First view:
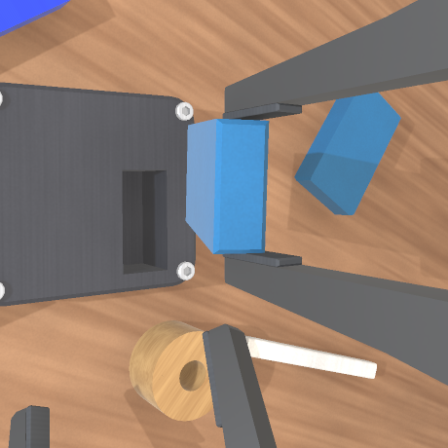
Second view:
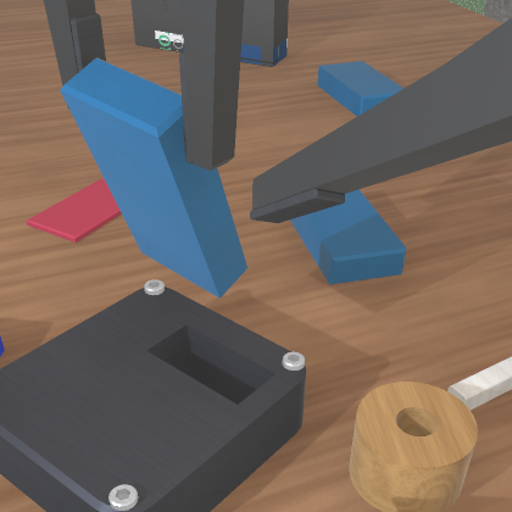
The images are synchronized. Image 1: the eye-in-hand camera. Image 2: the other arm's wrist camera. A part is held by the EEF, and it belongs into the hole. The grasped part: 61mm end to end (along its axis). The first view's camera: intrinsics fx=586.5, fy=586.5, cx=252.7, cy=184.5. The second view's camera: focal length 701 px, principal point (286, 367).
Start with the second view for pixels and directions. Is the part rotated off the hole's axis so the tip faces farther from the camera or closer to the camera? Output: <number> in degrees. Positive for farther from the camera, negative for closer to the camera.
18
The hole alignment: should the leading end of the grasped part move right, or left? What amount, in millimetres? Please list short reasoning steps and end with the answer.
Tip at (194, 262), hole at (210, 362)
Gap along the axis ≈ 21.7 mm
Pushed straight in, it lands at (198, 321)
Its miss has a component of 10.3 px left
Scale that way ≈ 3.3 px/mm
Offset = 10.3 / 3.3 = 3.1 mm
Final answer: 3.1 mm right
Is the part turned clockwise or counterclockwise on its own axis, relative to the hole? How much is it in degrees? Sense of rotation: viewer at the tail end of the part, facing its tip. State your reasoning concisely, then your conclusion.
Across its tip, its midline runs from (183, 274) to (205, 251)
Matched to the hole, that would run from (183, 274) to (205, 250)
So it's rolled about 1° clockwise
Final answer: 1 degree clockwise
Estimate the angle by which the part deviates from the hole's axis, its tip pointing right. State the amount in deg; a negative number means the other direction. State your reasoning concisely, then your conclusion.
Tip at (194, 262)
50 mm back along its center line: (140, 129)
If it were straight, that would be at (184, 90)
The difference has a component of 44.5 px left
At about 4.19 px/mm, that's 44.5 / 4.19 = 10.6 mm
Its tail end leans asin(10.6 / 50) = 12° that way, so its tip points right
Final answer: 12
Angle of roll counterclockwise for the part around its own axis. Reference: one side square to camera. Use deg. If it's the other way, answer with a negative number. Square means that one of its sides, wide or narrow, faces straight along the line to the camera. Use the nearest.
31
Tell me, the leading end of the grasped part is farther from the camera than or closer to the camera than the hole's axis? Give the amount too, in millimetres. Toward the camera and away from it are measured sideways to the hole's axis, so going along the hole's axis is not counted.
20.1 mm farther
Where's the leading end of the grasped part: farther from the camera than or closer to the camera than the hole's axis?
farther
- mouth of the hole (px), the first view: (145, 221)
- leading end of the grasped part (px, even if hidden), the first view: (205, 173)
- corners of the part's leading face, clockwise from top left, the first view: (190, 129), (221, 130), (218, 217), (188, 217)
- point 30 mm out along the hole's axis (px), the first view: (185, 226)
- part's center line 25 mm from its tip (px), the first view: (217, 178)
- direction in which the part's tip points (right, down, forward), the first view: [-0.22, -0.07, 0.97]
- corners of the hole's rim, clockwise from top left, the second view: (146, 350), (186, 324), (276, 373), (237, 404)
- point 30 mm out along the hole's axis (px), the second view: (206, 276)
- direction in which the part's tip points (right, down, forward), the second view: [0.14, 0.49, 0.86]
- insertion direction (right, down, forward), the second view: [-0.03, 0.76, 0.65]
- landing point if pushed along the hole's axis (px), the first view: (175, 174)
